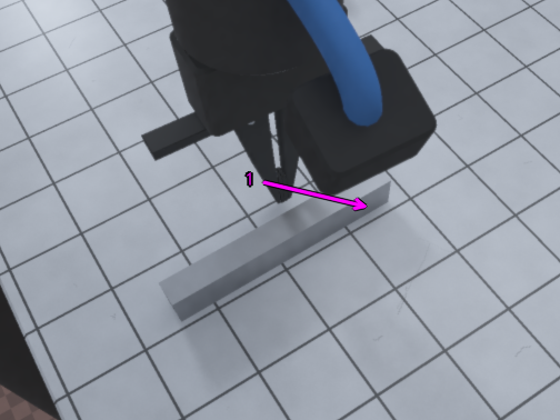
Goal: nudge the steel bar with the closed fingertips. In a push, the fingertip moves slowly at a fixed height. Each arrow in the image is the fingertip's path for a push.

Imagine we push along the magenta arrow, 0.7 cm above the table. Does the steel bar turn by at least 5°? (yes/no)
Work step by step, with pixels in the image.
The push goes from [264, 182] to [364, 206].
In the image, it goes mostly right.
The center of mass is at [281, 239].
The push's line passes above the center of mass.
Pushing right, above the center of mass, turns it clockwise.
Answer: yes
